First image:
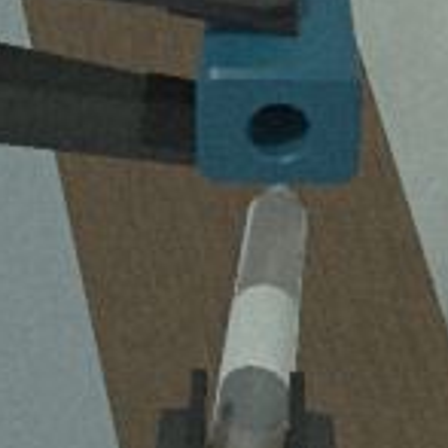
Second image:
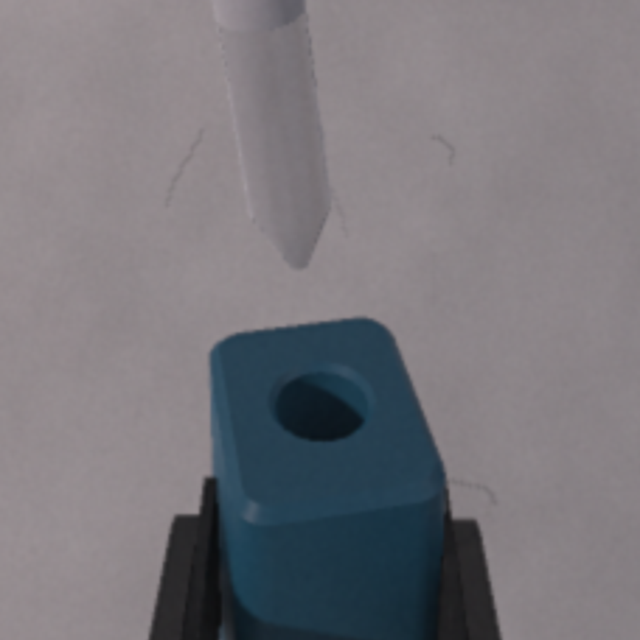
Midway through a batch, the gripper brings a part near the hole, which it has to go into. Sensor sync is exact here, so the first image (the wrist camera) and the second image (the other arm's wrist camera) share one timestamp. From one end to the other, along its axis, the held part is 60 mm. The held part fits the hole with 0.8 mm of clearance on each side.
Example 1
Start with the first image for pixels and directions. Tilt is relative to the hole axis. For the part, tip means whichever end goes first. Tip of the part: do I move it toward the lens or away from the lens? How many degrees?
Toward the lens, 8°
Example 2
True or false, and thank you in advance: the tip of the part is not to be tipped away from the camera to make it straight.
True
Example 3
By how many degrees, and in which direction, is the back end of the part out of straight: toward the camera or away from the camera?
8°, toward the camera
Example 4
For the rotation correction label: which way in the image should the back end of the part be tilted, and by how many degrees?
Right, 4°
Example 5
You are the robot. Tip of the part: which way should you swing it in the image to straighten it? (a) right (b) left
b
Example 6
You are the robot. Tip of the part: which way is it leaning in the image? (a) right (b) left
a
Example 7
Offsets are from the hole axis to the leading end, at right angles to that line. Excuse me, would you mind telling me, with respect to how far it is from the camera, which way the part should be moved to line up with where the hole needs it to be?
Farther from the camera
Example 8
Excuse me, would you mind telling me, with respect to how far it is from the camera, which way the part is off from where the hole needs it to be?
Too near the camera
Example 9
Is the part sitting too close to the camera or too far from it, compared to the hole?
Too close
